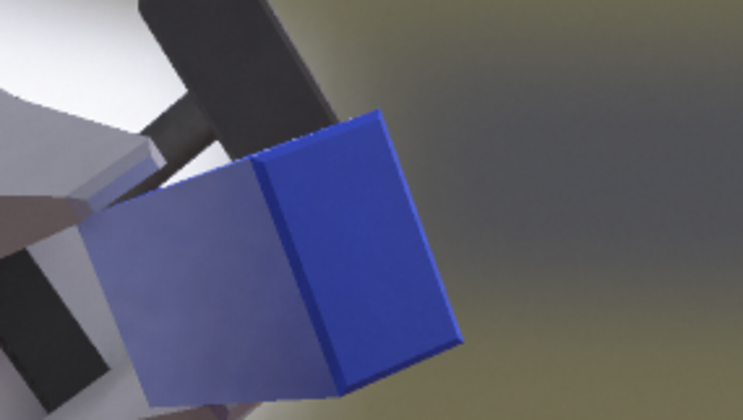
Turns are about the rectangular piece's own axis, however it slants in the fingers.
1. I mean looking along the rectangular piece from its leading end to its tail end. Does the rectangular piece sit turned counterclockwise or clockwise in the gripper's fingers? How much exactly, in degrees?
Clockwise, 13 deg

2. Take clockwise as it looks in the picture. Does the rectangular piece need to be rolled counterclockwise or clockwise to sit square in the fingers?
Counterclockwise

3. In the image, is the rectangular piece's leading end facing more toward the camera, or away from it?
Toward
